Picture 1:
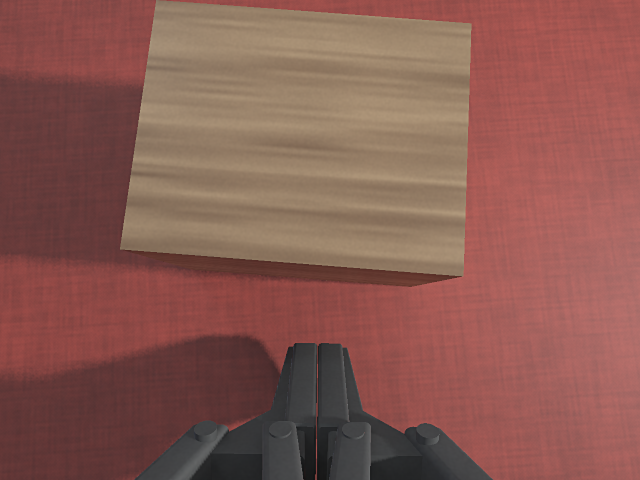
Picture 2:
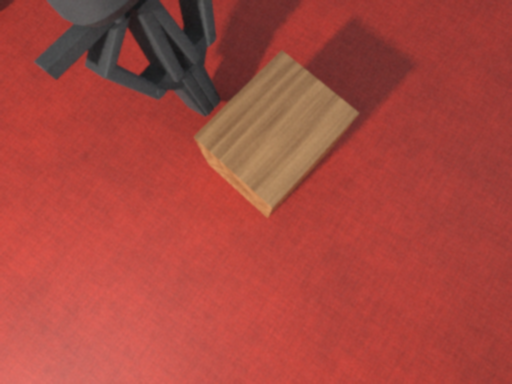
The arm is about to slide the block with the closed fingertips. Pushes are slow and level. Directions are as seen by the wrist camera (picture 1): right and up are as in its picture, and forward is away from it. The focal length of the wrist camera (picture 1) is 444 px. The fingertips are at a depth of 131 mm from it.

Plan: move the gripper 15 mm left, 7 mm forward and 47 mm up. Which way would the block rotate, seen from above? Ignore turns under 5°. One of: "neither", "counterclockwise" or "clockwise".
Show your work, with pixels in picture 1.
The push goes from [317, 378] to [267, 220].
In picture 1, it goes mostly up.
The center of mass is at [306, 168]. Projected to the push's height, it's at [307, 182].
The push's line passes left of the center of mass.
Pushing up, left of the center of mass, turns it clockwise.
Answer: clockwise
